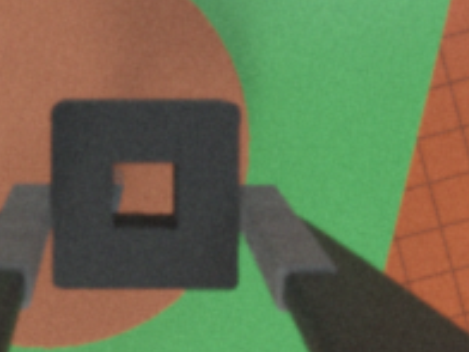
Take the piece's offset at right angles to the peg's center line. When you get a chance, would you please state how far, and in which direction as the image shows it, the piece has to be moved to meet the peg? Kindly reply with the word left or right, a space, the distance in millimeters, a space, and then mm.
left 7.7 mm

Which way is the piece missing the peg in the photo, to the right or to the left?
It's missing it to the right.

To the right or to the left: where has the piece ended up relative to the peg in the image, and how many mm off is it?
To the right, 7.7 mm

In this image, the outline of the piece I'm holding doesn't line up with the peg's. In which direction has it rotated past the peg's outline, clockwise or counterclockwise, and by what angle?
Counterclockwise, 13°.

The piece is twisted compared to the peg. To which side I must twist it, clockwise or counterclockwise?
Clockwise

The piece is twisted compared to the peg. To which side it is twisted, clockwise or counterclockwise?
Counterclockwise

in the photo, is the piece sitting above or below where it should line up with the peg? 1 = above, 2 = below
1
